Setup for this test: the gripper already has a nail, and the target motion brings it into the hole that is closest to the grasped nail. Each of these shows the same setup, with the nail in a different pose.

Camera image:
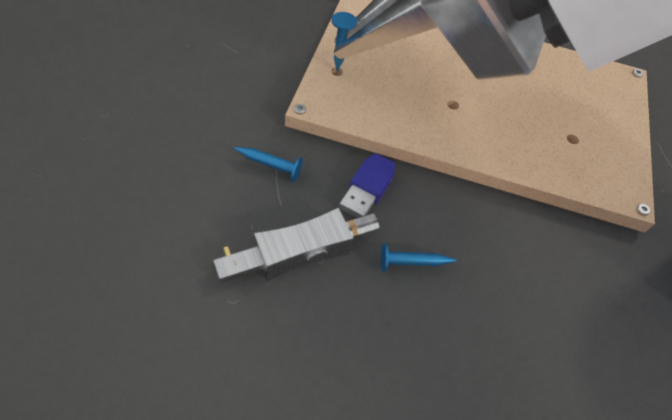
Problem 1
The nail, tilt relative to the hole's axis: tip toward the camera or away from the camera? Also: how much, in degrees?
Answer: 0°
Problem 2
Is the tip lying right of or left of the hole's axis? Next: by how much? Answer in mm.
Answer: 0.0 mm
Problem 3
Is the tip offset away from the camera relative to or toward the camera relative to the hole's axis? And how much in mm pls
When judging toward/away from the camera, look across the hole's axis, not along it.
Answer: 0.0 mm
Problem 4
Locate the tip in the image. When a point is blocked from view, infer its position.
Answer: (337, 71)
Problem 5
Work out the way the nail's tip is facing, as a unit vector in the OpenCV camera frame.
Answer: [-0.11, 0.54, 0.84]

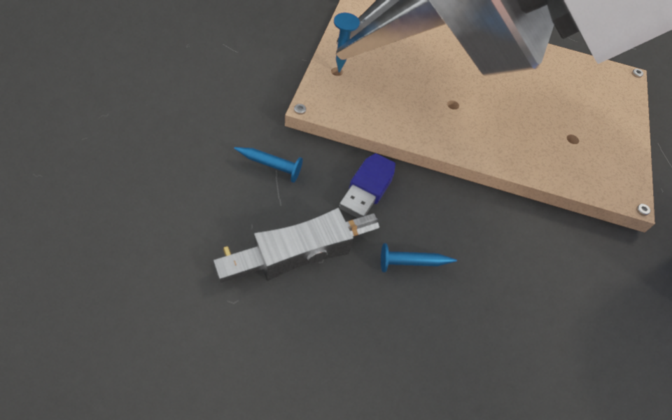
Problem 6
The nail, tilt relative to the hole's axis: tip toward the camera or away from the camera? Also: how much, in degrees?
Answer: Away, 1°
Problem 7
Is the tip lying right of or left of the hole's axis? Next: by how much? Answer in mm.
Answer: Right, 1.1 mm
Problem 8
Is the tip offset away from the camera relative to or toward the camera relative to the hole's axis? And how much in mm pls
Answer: Toward, 1.8 mm
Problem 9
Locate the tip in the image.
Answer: (339, 72)
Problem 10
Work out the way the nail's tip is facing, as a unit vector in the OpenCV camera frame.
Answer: [-0.11, 0.53, 0.84]

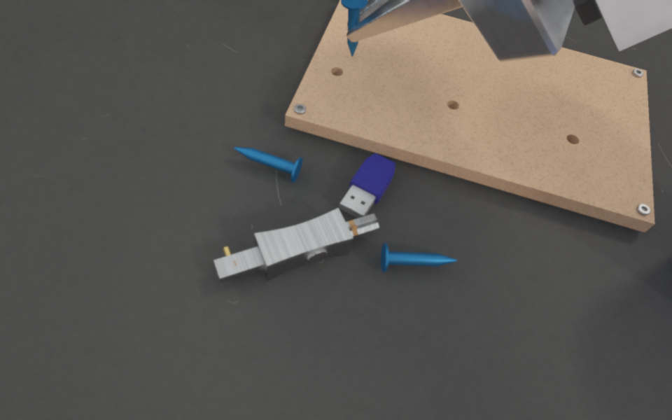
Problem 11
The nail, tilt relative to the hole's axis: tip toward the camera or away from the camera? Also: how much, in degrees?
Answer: Toward, 1°
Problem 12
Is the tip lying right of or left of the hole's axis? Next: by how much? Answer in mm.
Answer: Right, 6.3 mm
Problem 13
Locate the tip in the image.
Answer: (352, 56)
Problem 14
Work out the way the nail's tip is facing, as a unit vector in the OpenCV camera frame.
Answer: [-0.01, 0.56, 0.83]

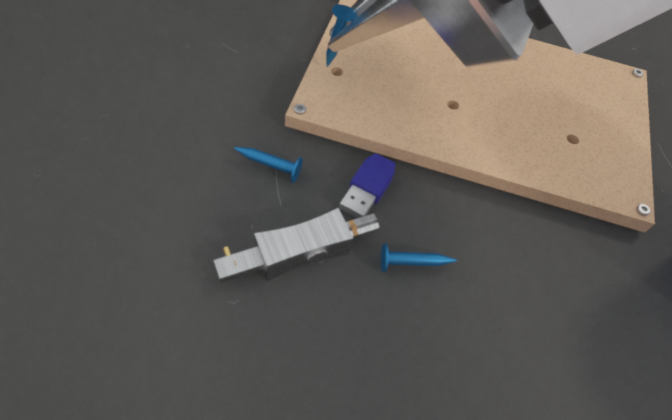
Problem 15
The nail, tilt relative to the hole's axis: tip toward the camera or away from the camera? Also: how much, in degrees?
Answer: Toward, 7°
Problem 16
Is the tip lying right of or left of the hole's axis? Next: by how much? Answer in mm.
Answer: Left, 5.3 mm
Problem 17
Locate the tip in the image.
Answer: (327, 66)
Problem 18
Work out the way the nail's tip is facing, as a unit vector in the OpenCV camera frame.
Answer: [-0.27, 0.60, 0.75]

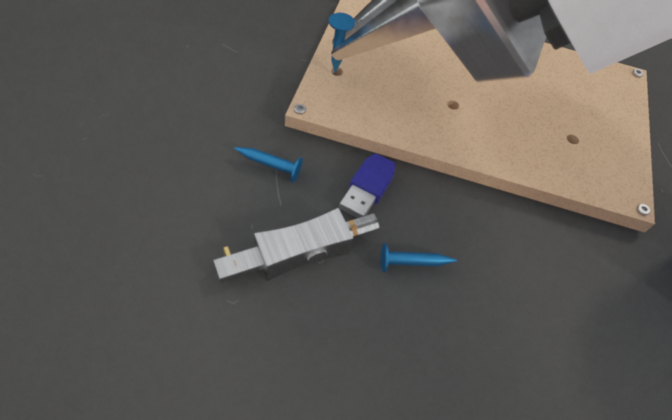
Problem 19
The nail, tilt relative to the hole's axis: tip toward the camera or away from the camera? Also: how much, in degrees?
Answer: 0°
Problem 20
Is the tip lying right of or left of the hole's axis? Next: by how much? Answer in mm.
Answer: Left, 1.0 mm
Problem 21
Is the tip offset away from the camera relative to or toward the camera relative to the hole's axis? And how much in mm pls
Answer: Toward, 3.2 mm
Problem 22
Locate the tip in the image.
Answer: (334, 72)
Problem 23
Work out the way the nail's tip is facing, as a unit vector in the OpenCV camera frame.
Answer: [-0.11, 0.54, 0.84]

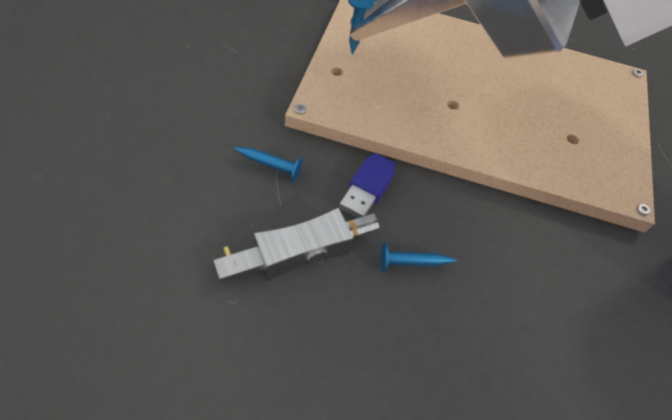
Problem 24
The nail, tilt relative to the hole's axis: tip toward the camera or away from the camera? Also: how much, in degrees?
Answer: 0°
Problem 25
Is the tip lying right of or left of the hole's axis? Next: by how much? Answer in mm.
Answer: Right, 6.1 mm
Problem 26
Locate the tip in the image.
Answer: (352, 54)
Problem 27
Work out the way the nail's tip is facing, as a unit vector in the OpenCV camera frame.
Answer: [-0.11, 0.53, 0.84]

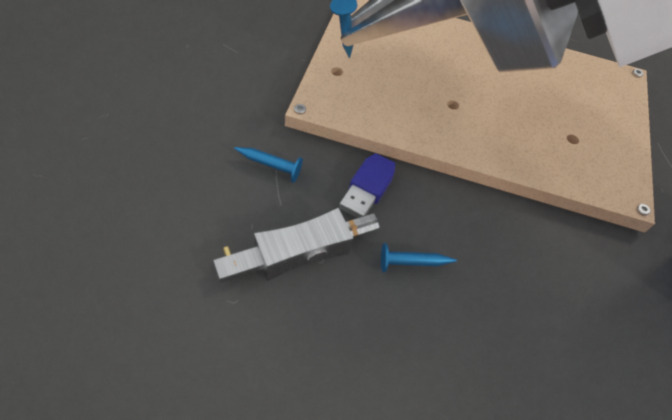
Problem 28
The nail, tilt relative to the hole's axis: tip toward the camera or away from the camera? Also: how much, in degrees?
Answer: Away, 4°
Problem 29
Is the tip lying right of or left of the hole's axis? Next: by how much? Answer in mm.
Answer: Right, 5.1 mm
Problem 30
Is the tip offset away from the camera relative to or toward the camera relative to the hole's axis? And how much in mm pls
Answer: Toward, 3.1 mm
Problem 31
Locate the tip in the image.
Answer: (349, 57)
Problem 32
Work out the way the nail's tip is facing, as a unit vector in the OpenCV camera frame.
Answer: [0.10, 0.49, 0.86]

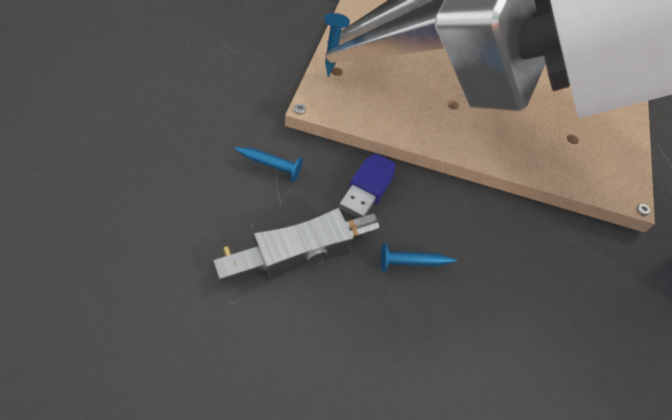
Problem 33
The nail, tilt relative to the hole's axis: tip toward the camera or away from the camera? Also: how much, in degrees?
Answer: Toward, 10°
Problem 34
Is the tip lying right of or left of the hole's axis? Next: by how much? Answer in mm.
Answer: Left, 4.2 mm
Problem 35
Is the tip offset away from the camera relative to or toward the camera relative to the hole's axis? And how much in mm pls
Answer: Toward, 5.5 mm
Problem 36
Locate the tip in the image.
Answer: (328, 77)
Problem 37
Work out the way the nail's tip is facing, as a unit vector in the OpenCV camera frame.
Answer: [-0.15, 0.67, 0.73]
